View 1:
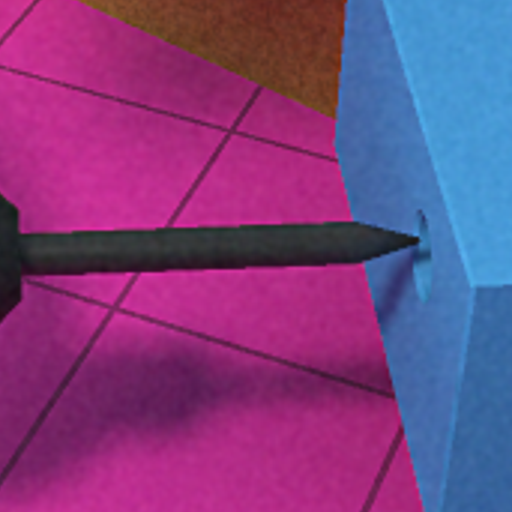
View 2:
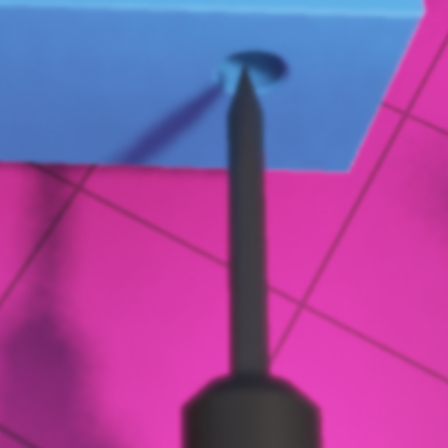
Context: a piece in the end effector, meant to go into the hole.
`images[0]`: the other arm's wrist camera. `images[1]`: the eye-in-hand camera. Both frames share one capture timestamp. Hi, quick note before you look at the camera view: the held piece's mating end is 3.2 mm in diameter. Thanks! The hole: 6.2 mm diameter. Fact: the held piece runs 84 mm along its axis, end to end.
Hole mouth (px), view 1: [421, 256]
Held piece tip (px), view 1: [419, 240]
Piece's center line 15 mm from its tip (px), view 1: [218, 247]
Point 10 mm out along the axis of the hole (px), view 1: [288, 262]
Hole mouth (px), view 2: [250, 73]
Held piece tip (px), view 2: [244, 68]
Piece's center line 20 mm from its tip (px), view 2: [247, 272]
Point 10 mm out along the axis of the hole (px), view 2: [253, 170]
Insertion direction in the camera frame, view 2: [0.05, -0.90, 0.42]
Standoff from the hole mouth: 0.2 mm
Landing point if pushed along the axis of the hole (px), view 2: [244, 67]
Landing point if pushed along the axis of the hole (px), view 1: [421, 240]
